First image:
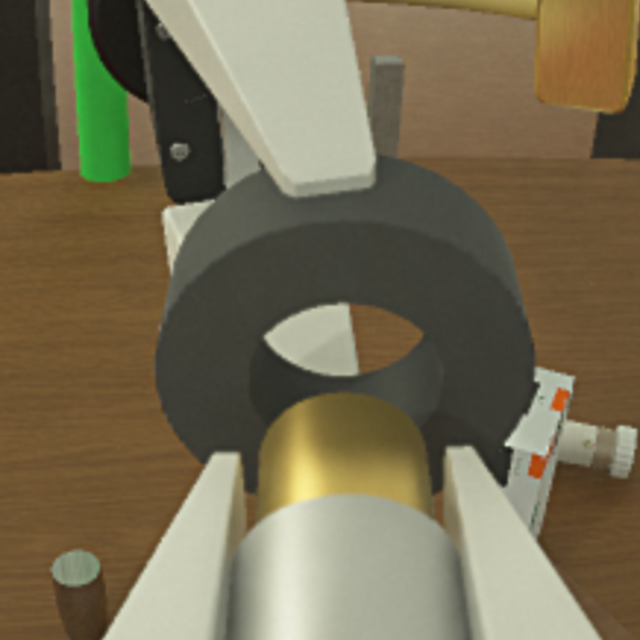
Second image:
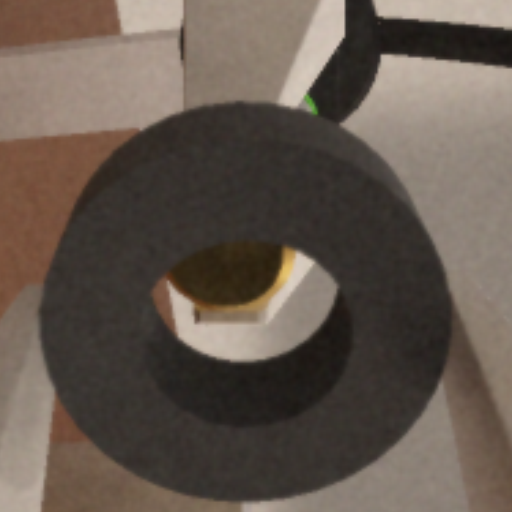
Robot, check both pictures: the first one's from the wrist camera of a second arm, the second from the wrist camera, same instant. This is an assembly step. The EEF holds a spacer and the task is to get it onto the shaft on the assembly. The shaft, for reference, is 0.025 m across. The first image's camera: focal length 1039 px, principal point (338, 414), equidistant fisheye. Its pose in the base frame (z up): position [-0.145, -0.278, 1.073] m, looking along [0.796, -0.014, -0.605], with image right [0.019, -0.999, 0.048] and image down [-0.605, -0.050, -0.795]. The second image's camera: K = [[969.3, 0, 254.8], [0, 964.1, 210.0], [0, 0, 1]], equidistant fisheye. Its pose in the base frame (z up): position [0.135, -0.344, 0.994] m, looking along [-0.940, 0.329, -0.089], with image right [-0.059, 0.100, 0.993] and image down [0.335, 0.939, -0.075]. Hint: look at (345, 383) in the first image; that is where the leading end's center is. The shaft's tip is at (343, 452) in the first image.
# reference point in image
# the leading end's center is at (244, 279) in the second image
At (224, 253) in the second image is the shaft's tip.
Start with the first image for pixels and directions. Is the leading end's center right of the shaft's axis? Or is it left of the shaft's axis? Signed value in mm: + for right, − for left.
1
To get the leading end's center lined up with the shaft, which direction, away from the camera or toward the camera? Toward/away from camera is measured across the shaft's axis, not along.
away
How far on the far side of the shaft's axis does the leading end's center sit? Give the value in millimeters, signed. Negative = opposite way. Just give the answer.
-5
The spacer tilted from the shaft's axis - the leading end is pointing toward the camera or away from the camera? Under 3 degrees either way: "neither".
away
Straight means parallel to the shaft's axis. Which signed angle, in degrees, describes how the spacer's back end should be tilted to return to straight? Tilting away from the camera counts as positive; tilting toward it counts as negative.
+6°
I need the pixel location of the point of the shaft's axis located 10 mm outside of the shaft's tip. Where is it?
(342, 414)
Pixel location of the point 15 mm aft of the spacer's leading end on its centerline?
(344, 326)
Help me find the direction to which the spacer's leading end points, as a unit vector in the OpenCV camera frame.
[0.01, 0.67, -0.74]
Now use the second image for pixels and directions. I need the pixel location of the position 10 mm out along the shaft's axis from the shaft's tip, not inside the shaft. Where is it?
(217, 278)
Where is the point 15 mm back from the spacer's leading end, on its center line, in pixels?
(245, 321)
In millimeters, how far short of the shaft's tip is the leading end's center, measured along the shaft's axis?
12 mm
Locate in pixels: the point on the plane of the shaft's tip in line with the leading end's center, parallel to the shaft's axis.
(250, 250)
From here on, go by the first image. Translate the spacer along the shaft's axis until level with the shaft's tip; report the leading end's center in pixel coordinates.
(346, 427)
